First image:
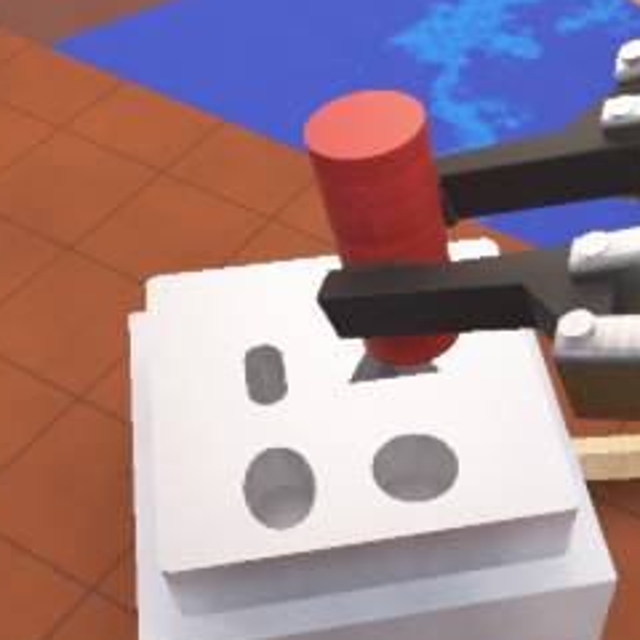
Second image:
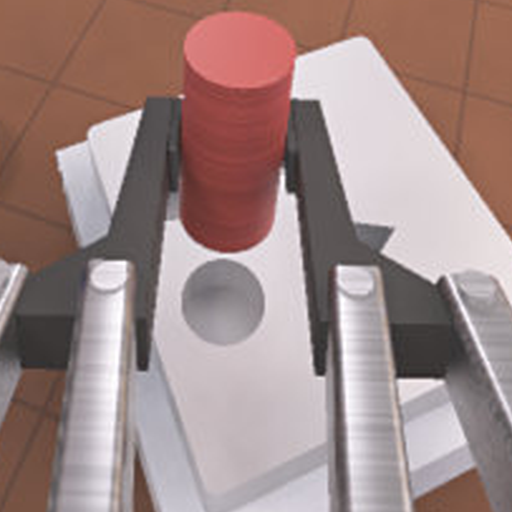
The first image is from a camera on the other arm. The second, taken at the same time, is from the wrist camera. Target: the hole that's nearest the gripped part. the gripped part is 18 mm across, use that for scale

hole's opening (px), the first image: (415, 466)
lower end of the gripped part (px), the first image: (411, 330)
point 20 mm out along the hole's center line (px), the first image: (413, 404)
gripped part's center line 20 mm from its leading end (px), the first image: (390, 236)
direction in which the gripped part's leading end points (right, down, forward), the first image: [0.12, 0.62, 0.77]
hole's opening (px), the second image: (223, 300)
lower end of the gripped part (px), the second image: (226, 210)
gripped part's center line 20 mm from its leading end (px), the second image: (233, 134)
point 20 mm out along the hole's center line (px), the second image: (224, 258)
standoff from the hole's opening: 3.97 cm
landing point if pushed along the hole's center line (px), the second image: (223, 300)
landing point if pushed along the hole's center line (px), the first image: (415, 466)
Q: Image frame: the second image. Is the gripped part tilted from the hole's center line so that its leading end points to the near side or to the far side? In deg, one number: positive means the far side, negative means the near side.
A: -10
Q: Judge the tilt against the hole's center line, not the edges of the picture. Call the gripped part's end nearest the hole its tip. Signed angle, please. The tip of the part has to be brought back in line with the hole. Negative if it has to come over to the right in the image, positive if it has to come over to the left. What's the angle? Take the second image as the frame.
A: -2°
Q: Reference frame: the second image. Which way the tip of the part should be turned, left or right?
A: It should be turned to the right.
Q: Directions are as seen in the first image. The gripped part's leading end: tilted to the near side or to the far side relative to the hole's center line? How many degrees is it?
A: 4 degrees to the near side
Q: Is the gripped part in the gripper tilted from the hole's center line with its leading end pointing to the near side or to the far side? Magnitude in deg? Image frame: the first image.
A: 4 degrees to the near side
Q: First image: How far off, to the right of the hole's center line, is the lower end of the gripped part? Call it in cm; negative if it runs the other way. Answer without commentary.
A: 0.00
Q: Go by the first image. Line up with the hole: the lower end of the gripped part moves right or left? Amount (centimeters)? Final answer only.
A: 0.00 cm
